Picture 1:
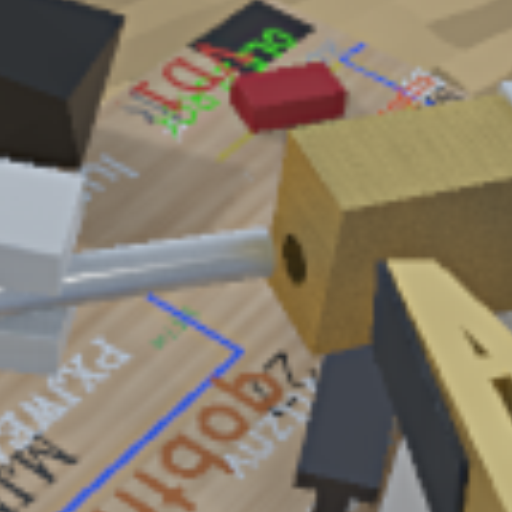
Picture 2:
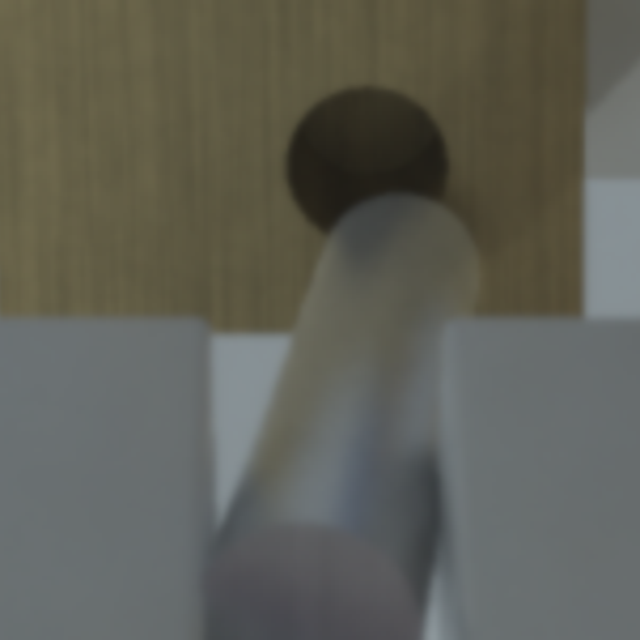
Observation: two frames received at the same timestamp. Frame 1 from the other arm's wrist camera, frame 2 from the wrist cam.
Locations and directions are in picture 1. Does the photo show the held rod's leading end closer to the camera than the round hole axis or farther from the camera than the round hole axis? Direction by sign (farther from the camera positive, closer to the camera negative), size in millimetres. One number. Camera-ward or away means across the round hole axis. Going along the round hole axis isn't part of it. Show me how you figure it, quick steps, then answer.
Picture 1: leading end at [264, 252], round hole at [294, 260]
Picture 2: leading end at [400, 271], round hole at [367, 166]
Let g be the gap along the axis, d the offset away from picture 1's camera, and s the offset downward in picture 1
s ≈ -2.6 mm
In picture 1 it looks 5.0 mm out along the axis: 0.92 g + 0.39 d = 5.0
In picture 2 it looks 2.0 mm across the axis (right is positive): 0.75 d + 0.67 s = 2.0
Solving: g = 3.3 mm, d = 5.0 mm
Final answer: 5.0
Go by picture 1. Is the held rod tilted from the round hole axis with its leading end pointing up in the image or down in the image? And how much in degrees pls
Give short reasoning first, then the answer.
Leading end at [264, 252]
30 mm back along its center line: [107, 275]
If it were straight, that would be at [105, 283]
The difference has a component of 7.8 px up in the image
At about 5.82 px/mm, that's 7.8 / 5.82 = 1.3 mm
Its rear end leans asin(1.3 / 30) = 2° that way, so its leading end points down in the image
Final answer: down, 2°
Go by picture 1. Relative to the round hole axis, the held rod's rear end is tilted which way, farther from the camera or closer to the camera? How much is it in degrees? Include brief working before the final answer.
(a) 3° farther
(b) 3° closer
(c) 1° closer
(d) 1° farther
If it were straight, the held rod would be seen about 68° from end-on
It's seen about 65° from end-on
Its rear end leans 68 - 65 = 3° closer to the camera, so its leading end points farther from the camera
Final answer: b
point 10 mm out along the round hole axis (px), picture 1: [242, 271]
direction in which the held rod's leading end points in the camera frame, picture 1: [0.93, -0.12, 0.33]
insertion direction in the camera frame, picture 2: [0.03, -0.26, 0.97]
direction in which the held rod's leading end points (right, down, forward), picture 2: [0.10, -0.25, 0.96]
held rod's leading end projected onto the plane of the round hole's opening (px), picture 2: [400, 256]
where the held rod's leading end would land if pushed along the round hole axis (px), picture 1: [280, 248]
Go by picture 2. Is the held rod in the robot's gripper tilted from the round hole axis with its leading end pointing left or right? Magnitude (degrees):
right, 4°
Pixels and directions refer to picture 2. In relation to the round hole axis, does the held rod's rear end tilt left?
yes
